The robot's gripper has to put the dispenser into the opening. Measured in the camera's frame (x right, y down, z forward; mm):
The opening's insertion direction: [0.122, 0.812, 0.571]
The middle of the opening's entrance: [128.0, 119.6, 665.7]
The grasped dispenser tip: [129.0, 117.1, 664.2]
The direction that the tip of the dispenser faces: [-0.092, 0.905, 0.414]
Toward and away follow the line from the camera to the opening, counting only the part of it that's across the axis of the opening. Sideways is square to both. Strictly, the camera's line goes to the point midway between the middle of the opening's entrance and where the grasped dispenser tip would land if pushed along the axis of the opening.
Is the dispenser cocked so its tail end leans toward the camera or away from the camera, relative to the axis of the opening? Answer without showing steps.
Away

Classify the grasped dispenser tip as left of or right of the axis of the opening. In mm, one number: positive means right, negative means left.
1.3

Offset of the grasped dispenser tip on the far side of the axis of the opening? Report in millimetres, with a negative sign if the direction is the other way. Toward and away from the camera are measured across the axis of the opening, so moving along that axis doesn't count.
0.4

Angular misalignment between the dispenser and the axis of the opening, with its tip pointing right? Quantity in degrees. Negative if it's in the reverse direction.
-11
